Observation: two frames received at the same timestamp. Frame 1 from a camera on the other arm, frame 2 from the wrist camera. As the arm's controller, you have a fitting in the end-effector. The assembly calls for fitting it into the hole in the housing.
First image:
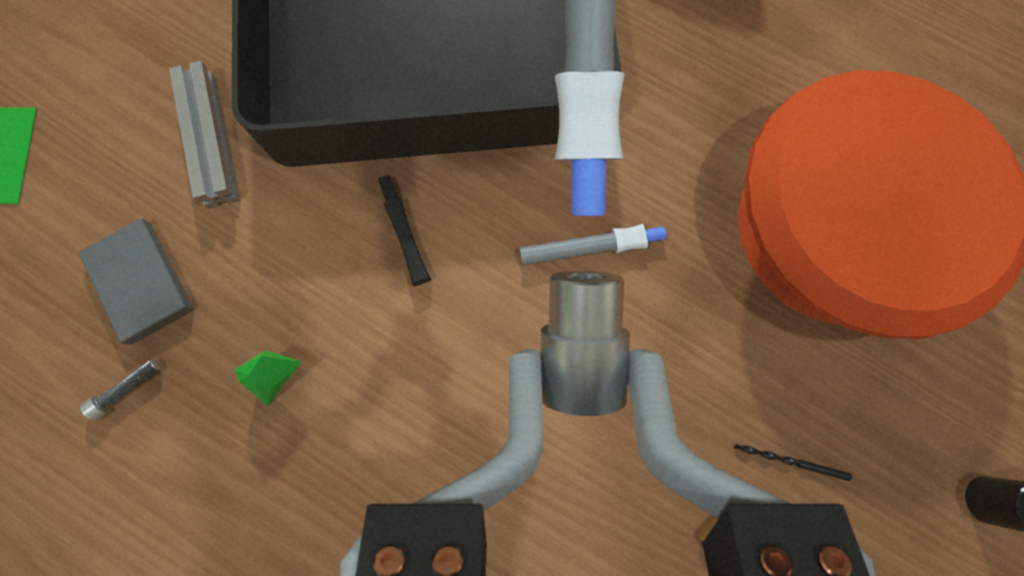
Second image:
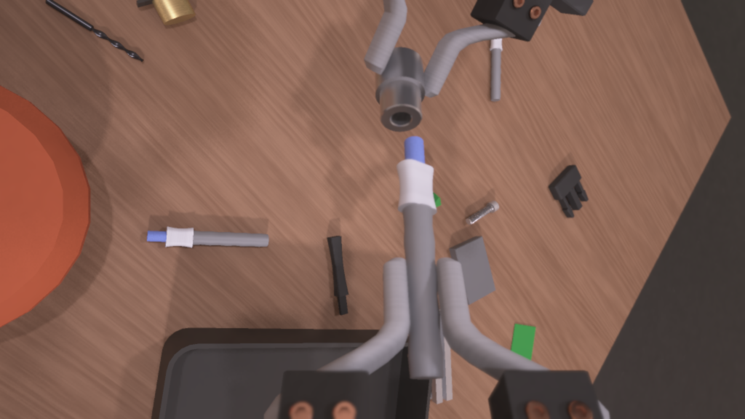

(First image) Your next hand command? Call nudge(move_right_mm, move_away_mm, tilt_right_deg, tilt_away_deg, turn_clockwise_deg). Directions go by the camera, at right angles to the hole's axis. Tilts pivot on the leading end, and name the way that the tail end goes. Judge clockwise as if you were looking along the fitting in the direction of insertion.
nudge(0.1, 5.0, 1, -2, 0)
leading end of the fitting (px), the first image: [588, 214]
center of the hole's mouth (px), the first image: [586, 276]
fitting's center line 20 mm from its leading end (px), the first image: [589, 96]
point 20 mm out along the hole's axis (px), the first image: [590, 167]
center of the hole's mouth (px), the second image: [401, 119]
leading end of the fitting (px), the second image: [413, 141]
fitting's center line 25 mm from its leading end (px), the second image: [417, 215]
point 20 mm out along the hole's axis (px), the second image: [403, 170]
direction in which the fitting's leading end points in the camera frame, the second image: [0.00, -0.90, 0.45]
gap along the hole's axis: 11.8 mm
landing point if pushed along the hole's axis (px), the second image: [411, 111]
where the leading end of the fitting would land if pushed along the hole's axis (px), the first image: [586, 281]

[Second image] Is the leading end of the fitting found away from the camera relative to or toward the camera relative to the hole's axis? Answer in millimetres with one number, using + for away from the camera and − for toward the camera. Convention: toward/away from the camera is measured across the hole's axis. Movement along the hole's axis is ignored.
-3.4

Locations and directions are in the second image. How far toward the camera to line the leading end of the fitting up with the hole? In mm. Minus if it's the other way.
-3.4
